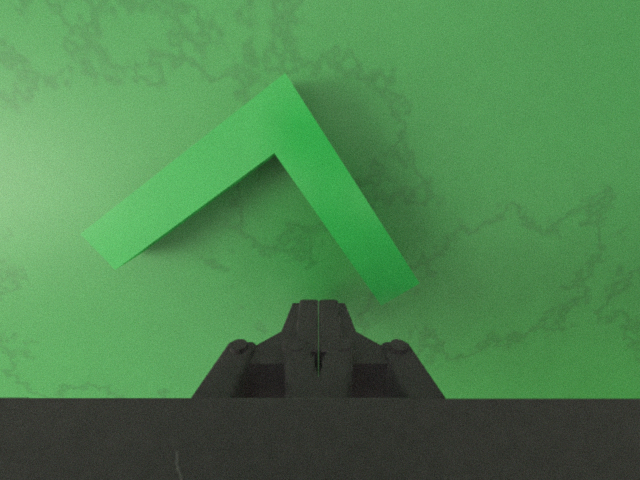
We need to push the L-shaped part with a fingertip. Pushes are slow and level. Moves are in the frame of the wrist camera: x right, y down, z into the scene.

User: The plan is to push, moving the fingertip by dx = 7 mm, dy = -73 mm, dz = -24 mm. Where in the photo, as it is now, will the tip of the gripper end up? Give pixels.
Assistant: (342, 79)

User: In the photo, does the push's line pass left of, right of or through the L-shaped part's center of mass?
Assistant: Right of it

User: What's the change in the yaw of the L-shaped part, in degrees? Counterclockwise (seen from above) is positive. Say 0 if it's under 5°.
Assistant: 58

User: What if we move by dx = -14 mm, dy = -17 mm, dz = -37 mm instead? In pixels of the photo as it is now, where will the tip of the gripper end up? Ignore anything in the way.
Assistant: (259, 285)

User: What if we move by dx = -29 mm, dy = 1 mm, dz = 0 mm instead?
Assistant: (237, 319)
